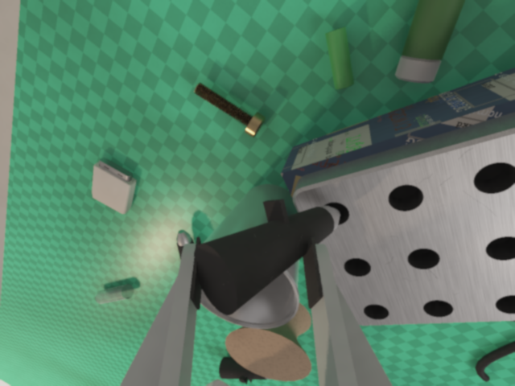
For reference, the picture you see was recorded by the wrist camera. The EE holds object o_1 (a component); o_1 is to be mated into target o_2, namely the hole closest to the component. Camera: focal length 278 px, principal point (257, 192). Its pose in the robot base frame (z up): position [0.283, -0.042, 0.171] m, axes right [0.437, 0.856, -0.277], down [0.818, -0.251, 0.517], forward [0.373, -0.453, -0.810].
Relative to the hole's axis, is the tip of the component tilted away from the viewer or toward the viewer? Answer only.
Away
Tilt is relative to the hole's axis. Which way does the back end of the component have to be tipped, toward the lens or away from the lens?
Away from the lens
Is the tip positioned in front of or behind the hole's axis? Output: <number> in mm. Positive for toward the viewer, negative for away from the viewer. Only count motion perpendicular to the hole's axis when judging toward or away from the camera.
3
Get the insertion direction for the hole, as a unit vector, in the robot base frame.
[0.00, 0.00, -1.00]
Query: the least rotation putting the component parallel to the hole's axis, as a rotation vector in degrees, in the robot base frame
[-24, 21, 0]
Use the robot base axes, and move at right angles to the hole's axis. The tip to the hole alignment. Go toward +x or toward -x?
+x
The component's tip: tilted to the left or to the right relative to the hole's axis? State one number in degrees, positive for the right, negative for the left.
30.5
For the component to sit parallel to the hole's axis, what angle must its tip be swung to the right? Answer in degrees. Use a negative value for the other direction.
-30.5
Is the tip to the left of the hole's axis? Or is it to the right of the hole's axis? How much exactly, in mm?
0 mm
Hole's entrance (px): (334, 214)
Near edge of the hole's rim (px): (335, 202)
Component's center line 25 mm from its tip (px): (301, 231)
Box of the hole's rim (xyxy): [320, 202, 349, 225]
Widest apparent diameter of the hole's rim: 29 px
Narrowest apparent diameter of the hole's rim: 23 px
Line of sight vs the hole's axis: 35.5°
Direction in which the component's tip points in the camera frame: [0.73, -0.25, 0.63]
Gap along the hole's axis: 4 mm
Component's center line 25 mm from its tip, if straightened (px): (331, 249)
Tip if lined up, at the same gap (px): (334, 219)
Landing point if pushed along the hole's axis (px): (335, 208)
